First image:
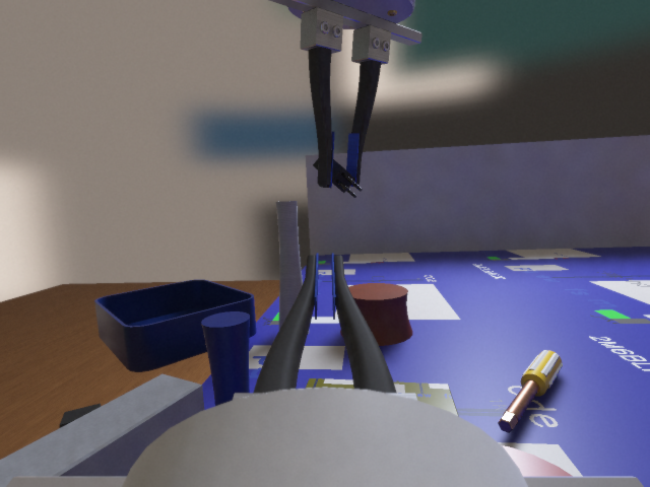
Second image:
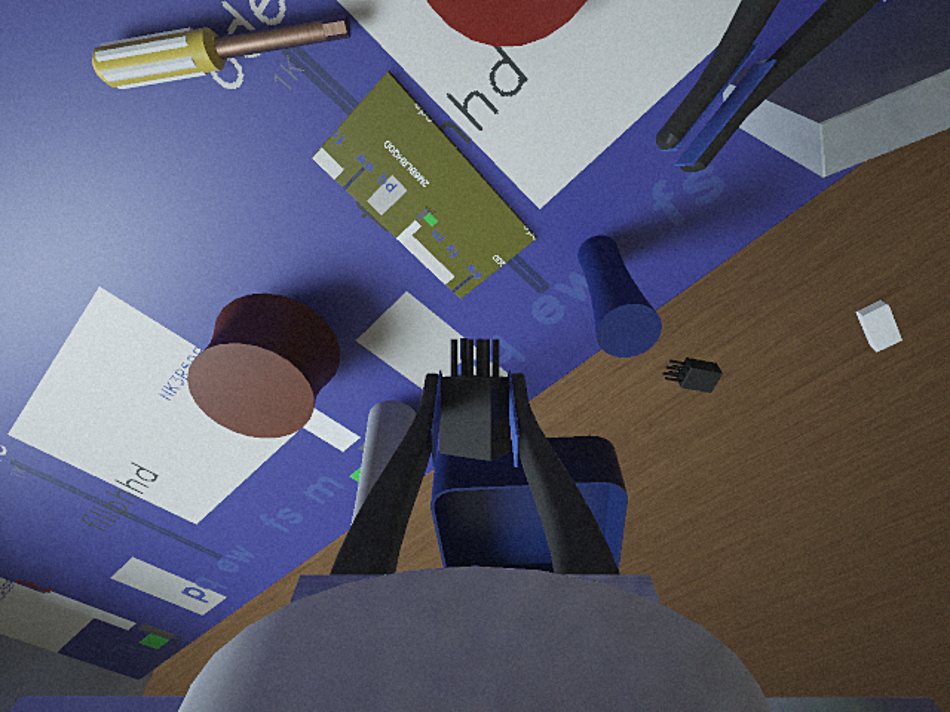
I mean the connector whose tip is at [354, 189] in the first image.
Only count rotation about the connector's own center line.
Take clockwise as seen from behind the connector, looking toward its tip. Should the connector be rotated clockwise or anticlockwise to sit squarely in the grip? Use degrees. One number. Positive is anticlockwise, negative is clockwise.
-31

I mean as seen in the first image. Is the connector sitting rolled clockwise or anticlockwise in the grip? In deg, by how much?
Clockwise, 31°

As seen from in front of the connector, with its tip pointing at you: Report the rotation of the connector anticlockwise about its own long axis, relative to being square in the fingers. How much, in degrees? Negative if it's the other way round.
-31
